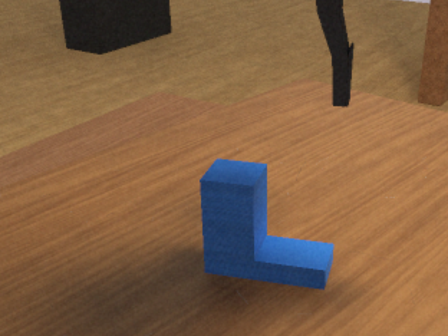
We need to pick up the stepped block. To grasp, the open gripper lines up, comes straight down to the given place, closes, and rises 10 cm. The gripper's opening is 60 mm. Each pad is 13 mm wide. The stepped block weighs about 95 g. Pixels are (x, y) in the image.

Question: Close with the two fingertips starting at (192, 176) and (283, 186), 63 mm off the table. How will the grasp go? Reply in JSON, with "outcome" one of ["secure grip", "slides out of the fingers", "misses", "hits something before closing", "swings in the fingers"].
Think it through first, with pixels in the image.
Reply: Way in: clear.
The fingers overlap it by 6 mm from their tips.
Width at the pads: 34 mm
Once gripped, the pads press on it head-on.
Weight: about 95 g
Center of mass: (249, 229), 10 mm horizontally from the middle of where it's gripped
The pads can hold that.
Answer: {"outcome": "secure grip"}
